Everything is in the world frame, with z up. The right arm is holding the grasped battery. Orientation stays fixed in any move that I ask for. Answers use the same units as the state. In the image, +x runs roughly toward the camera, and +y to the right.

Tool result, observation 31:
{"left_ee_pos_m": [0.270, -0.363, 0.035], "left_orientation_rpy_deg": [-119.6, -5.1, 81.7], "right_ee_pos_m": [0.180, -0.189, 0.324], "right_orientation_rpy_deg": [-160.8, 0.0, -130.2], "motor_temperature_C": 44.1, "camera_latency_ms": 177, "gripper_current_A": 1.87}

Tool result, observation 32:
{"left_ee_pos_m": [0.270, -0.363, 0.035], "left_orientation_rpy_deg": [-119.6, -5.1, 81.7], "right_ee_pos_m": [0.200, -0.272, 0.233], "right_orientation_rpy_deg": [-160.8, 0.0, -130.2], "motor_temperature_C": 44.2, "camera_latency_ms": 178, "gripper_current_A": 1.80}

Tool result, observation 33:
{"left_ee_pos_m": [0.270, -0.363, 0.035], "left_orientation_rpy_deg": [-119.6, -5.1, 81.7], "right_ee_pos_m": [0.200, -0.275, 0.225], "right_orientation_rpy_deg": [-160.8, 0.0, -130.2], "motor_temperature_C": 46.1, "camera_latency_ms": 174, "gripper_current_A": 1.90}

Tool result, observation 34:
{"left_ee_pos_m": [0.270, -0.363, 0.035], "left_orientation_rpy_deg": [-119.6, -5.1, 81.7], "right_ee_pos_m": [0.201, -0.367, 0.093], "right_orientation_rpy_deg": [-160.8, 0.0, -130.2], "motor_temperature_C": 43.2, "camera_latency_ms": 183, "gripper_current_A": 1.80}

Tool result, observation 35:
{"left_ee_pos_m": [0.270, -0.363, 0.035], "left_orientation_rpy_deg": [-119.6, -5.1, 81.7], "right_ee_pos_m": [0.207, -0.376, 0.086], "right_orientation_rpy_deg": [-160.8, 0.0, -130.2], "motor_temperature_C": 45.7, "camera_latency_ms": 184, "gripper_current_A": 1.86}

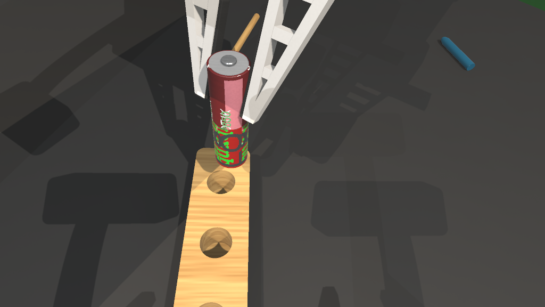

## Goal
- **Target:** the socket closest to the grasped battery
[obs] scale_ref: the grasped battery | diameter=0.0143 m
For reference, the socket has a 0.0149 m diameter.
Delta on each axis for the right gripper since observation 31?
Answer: [0.027, -0.187, -0.238]
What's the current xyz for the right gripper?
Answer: [0.207, -0.376, 0.086]
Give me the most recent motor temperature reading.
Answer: 45.7 C
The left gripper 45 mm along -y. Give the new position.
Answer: [0.270, -0.408, 0.035]
